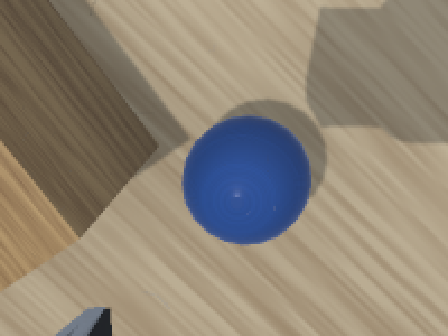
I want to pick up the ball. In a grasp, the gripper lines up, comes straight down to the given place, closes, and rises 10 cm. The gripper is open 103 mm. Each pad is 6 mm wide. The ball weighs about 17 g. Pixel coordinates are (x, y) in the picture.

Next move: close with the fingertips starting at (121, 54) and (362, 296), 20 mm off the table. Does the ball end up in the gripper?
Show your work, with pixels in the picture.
Way in: clear.
The fingers overlap it by 18 mm from their tips.
Width at the pads: 37 mm
Once gripped, the pads press on it about 10° from head-on.
Weight: about 17 g
Center of mass: (247, 179), 0 mm horizontally from the middle of where it's gripped
The pads can hold that.
Answer: Yes.
